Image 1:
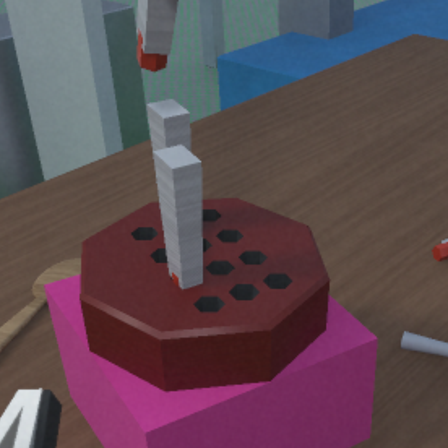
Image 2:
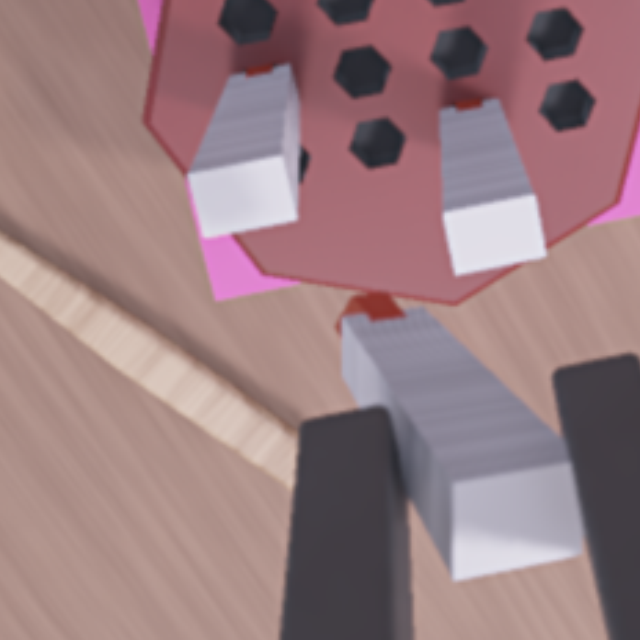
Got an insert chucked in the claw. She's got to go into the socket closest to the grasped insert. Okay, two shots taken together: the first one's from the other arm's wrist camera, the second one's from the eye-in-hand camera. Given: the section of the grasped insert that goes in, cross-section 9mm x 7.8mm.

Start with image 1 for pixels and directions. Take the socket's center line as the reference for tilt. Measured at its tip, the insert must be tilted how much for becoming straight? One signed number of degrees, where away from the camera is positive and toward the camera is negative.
-14.7°
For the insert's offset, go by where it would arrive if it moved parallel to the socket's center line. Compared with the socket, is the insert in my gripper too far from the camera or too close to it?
It's too far from the camera.
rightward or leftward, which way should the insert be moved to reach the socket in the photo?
leftward
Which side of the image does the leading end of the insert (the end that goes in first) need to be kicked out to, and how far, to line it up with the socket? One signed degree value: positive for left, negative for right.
-9.0°
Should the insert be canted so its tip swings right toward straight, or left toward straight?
Right
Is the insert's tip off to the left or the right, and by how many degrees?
The left, 9.0°
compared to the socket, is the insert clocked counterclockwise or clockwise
clockwise
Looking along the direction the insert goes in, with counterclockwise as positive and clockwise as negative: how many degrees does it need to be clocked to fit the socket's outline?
12.3°
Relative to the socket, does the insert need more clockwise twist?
No.
